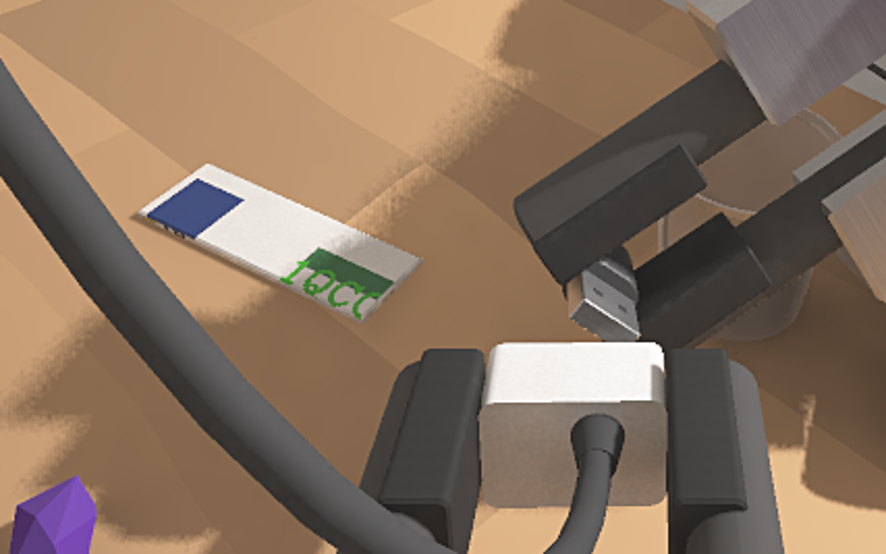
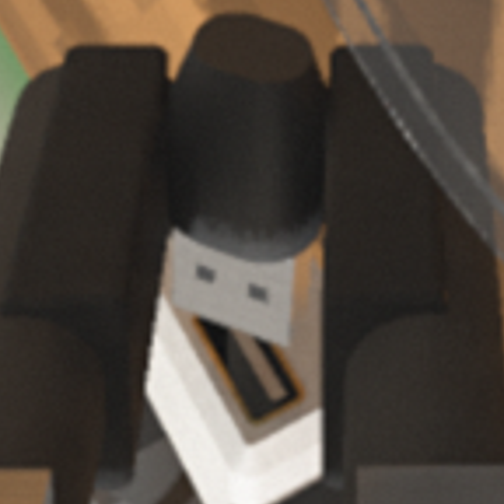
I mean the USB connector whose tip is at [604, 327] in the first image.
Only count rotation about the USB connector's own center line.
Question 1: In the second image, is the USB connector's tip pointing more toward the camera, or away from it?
Away
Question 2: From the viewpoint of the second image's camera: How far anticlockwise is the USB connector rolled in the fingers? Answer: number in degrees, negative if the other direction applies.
-21
